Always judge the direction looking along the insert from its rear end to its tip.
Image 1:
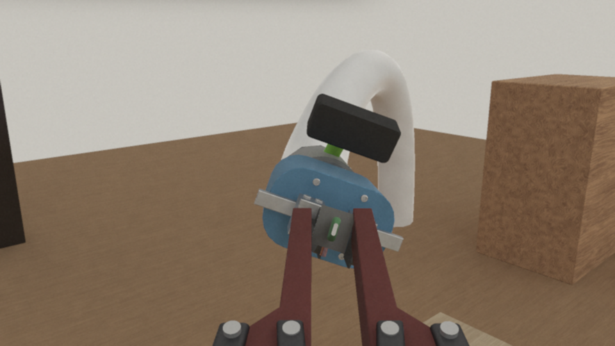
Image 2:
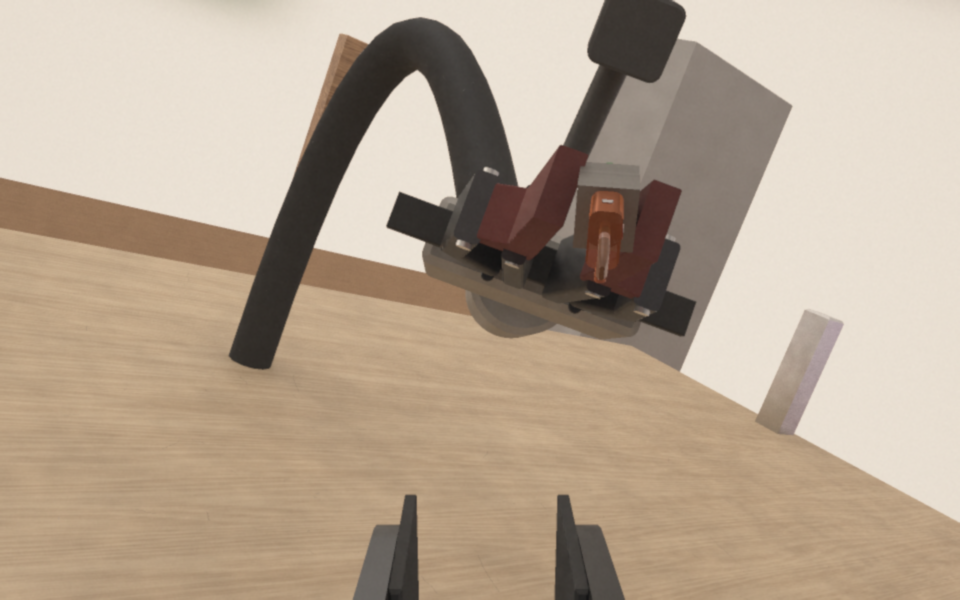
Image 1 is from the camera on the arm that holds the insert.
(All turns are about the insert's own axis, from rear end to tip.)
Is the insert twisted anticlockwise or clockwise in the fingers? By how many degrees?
Clockwise, 17 degrees
